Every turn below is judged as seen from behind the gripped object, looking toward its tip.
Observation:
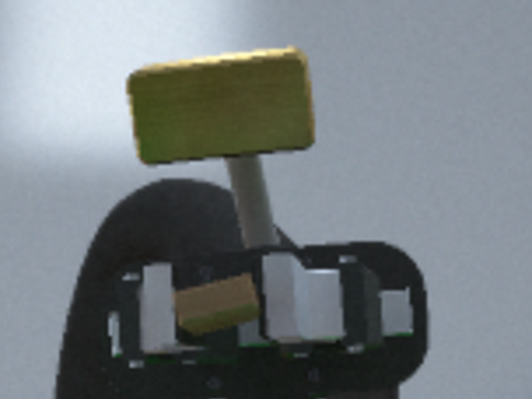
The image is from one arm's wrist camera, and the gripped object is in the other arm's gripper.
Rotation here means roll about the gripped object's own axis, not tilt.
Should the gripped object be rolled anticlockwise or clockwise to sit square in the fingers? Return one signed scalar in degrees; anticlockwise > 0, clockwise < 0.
+10
